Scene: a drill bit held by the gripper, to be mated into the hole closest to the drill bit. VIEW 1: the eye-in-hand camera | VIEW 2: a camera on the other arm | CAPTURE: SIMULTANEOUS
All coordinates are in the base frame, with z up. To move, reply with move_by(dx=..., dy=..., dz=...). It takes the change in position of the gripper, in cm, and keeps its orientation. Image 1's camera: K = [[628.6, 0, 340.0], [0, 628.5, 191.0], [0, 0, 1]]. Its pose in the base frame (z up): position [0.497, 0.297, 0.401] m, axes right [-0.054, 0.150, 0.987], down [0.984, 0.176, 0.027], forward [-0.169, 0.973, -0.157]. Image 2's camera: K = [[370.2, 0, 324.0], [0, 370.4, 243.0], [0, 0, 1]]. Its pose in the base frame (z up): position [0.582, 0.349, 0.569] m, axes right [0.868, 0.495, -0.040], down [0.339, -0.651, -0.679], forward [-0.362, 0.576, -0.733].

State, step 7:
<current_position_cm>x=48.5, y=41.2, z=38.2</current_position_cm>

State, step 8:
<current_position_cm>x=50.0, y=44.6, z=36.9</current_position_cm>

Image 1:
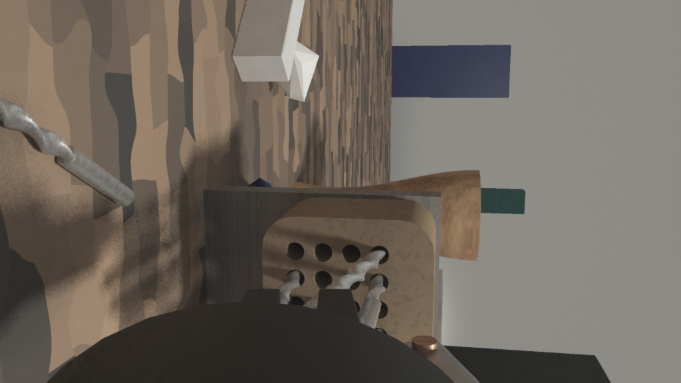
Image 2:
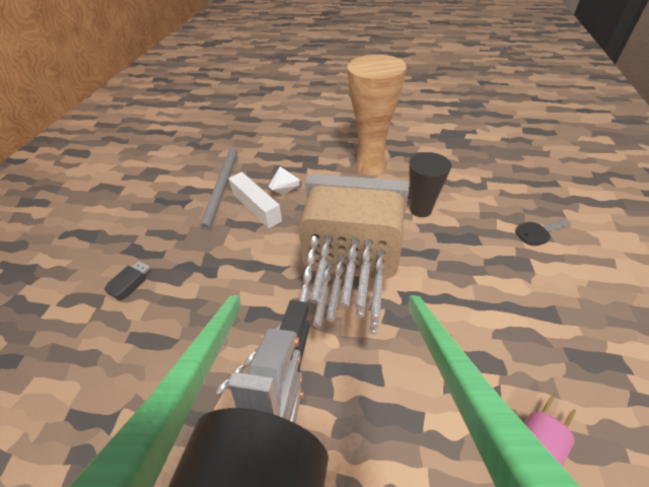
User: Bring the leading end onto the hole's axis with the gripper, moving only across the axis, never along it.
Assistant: move_by(dx=0.0, dy=0.0, dz=0.0)
